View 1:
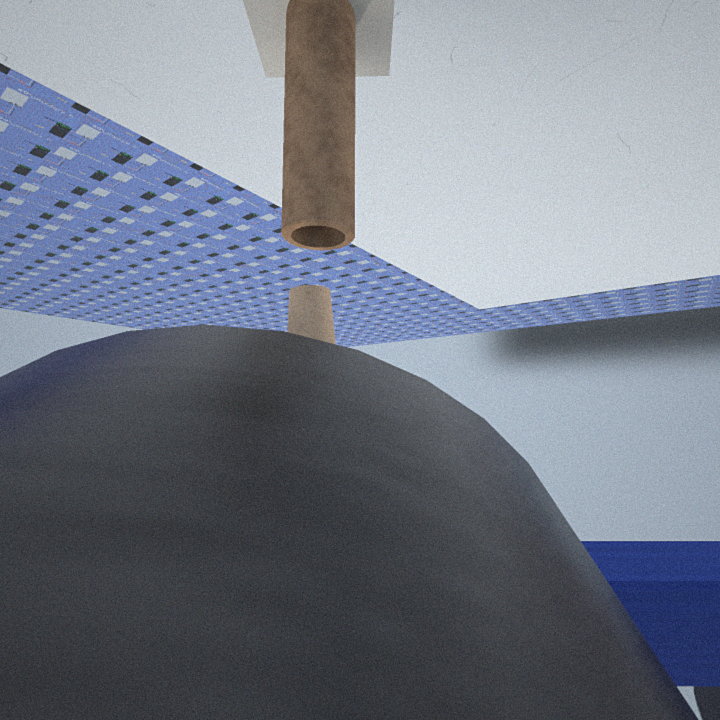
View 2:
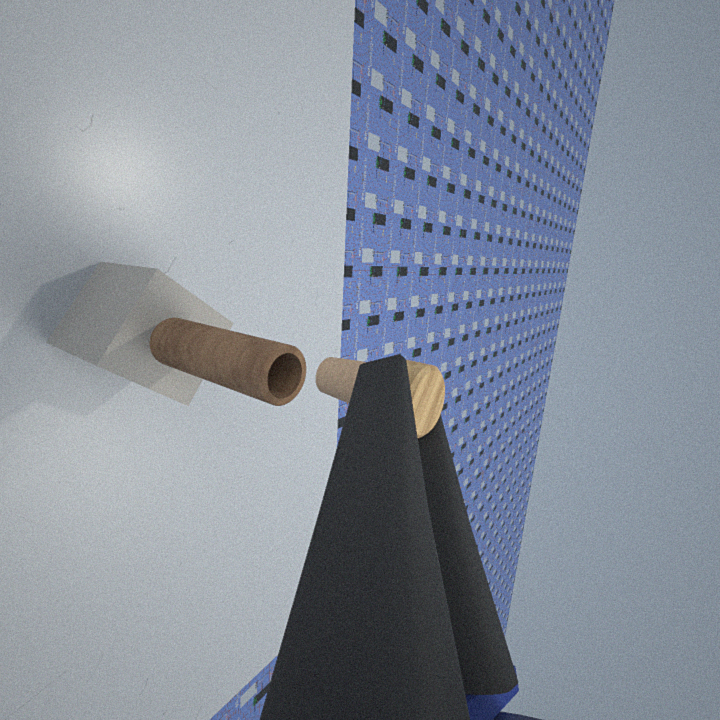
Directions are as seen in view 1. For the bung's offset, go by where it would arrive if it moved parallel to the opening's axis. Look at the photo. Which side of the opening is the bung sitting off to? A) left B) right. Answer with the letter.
A

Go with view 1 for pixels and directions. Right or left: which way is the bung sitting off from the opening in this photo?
left

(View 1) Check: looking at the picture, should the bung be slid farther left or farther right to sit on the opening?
Farther right

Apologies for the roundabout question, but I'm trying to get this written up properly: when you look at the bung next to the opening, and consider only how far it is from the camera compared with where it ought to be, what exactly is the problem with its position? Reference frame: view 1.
It's too far from the camera

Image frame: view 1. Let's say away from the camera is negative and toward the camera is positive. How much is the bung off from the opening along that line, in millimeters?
-4 mm

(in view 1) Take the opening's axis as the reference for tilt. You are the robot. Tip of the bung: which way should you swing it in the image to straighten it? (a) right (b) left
a

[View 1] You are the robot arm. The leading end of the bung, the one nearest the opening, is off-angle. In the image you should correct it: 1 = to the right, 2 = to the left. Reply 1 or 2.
1

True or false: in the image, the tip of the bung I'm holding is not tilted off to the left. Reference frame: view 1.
False
